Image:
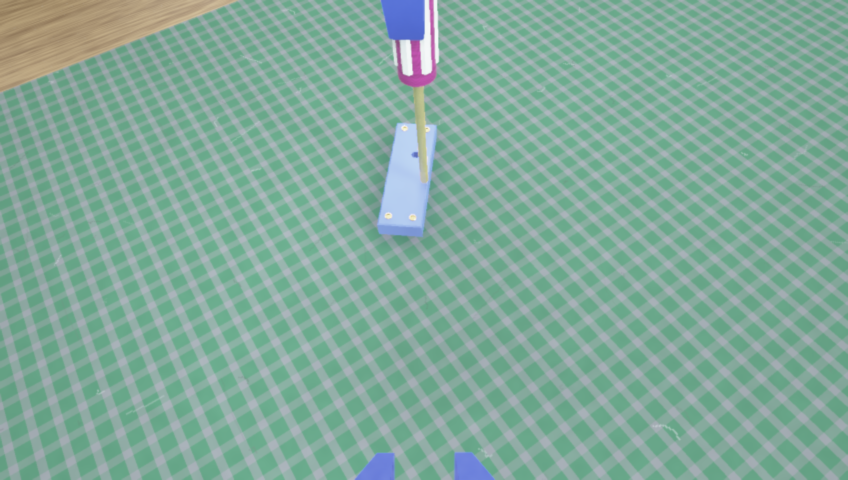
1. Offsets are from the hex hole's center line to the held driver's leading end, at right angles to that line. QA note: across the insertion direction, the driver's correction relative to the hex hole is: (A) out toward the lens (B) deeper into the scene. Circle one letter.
B
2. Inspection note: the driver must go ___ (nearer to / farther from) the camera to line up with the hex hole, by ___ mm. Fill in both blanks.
Farther from, 22.3 mm
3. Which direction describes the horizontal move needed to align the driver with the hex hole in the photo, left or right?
Left
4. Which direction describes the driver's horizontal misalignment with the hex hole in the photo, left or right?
Right
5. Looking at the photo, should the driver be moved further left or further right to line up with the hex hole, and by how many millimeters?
Further left, 4.0 mm
